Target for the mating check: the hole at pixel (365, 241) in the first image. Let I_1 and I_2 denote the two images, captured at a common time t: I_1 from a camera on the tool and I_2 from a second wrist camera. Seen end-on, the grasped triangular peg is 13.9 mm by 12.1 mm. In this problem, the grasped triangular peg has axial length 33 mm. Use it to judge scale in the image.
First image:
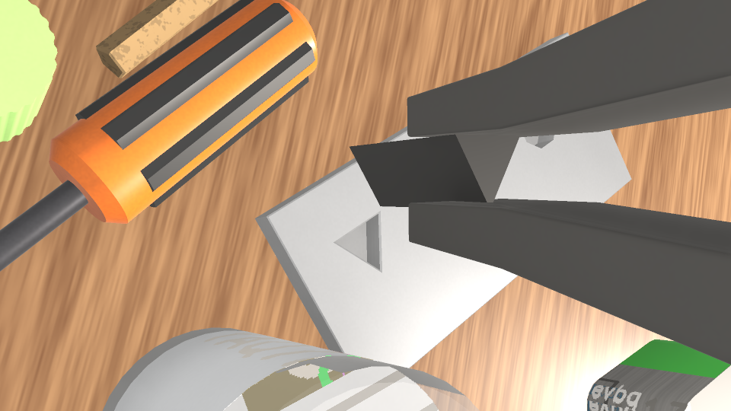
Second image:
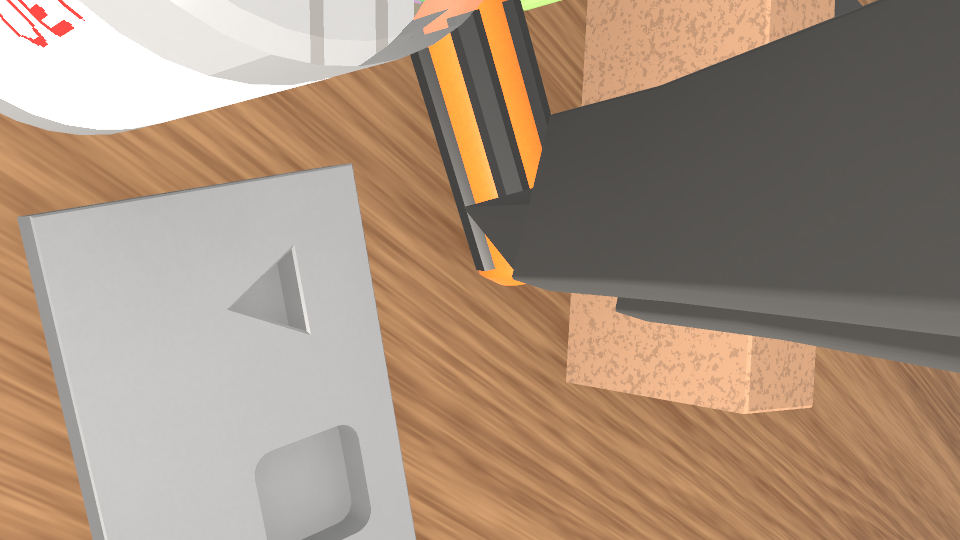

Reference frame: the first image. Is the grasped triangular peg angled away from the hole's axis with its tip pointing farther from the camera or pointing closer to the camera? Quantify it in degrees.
1.2° closer
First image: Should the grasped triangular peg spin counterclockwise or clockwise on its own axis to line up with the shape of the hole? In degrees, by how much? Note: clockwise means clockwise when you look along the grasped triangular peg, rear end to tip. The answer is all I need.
26.8° counterclockwise
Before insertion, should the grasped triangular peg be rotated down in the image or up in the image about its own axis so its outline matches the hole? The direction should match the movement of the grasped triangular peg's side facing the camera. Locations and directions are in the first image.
Down
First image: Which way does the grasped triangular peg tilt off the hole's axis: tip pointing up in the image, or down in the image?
Up
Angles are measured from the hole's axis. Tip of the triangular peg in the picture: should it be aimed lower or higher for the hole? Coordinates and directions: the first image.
lower
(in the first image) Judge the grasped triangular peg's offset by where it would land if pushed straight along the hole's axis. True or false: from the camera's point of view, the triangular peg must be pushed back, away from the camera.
True
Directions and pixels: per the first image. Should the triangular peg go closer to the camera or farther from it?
Farther
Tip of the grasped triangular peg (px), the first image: (379, 166)
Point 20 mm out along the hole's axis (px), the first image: (408, 239)
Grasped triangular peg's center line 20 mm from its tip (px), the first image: (440, 162)
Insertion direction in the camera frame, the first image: [-0.51, 0.08, 0.86]
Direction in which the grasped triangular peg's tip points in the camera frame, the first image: [-0.54, -0.02, 0.84]
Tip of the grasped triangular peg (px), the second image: (505, 222)
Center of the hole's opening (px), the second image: (278, 296)
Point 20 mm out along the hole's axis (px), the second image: (337, 303)
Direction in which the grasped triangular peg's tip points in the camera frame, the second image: [-0.56, -0.04, 0.83]
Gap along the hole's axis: 37.9 mm
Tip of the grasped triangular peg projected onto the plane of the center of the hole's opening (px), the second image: (372, 224)
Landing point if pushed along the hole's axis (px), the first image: (301, 186)
